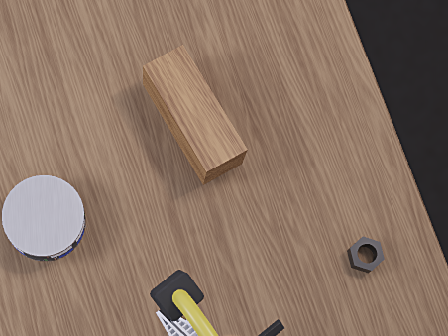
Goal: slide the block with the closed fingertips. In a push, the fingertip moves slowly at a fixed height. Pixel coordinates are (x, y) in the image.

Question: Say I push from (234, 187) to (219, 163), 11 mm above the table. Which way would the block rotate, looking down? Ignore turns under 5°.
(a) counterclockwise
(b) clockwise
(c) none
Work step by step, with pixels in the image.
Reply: In the image, it goes mostly up.
The center of mass is at (193, 115). Projected to the push's height, it's at (192, 120).
The push's line passes through the center of mass.
Pushing up, through the center of mass, slides it with almost no turn.
Answer: c
